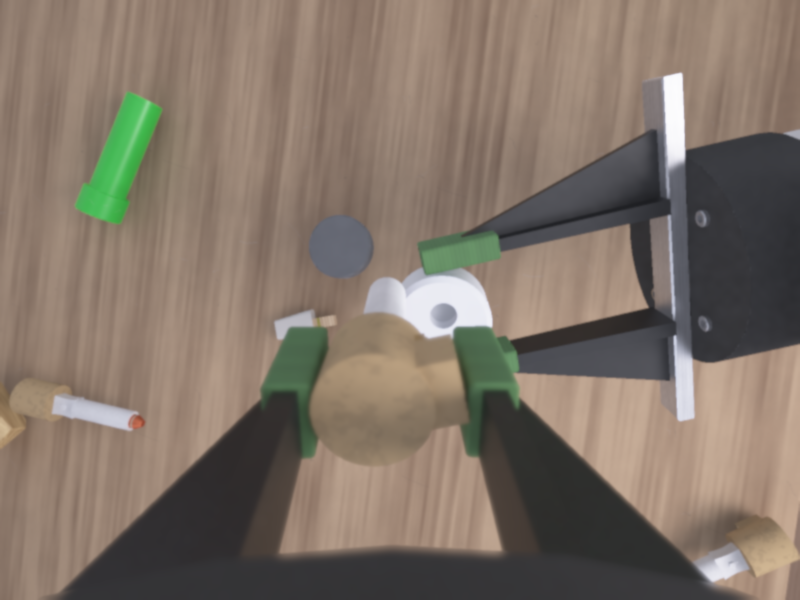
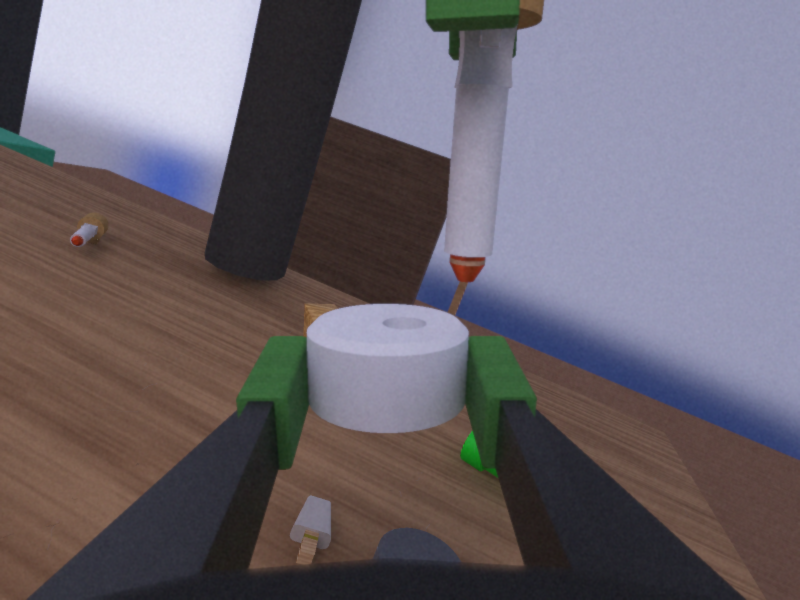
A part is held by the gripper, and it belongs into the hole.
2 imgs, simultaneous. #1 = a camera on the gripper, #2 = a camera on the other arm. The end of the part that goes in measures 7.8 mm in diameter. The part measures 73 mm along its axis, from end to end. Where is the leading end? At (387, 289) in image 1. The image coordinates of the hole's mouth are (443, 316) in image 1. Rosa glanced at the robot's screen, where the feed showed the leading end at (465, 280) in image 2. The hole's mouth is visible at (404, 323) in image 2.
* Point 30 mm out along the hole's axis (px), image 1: (446, 358)
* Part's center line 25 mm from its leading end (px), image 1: (384, 316)
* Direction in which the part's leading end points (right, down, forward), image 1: [0.01, -0.30, 0.95]
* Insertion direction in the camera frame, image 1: [0.05, -0.34, 0.94]
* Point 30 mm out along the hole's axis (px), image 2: (407, 165)
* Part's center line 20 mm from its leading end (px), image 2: (473, 188)
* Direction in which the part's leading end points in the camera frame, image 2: [-0.05, 0.96, 0.28]
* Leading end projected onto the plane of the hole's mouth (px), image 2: (464, 306)
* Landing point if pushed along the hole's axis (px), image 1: (389, 283)

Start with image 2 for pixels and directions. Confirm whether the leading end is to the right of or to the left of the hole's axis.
Right

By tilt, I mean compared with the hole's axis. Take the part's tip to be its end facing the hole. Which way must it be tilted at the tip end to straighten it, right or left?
right

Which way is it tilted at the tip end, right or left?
left

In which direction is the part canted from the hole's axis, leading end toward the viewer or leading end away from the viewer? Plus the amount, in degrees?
Away, 3°

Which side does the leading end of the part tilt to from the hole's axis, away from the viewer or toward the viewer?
Away

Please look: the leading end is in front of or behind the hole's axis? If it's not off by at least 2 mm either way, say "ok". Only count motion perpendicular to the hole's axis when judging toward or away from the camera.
Behind

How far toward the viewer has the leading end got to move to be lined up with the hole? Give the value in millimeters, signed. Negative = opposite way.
15.6

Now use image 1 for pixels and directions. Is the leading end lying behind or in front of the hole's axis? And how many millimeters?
In front, 9.6 mm

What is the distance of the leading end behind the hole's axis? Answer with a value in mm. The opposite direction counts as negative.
-9.6
